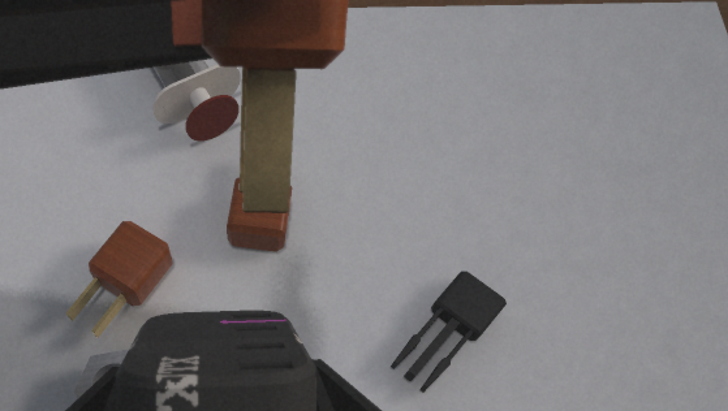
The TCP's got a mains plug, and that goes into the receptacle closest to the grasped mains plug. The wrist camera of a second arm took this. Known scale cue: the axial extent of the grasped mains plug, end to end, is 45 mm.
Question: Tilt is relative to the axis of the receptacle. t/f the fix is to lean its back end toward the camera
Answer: false
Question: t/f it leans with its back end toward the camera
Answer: true
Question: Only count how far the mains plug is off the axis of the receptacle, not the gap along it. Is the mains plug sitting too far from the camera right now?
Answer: No
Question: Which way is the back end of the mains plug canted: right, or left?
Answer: It's canted right.
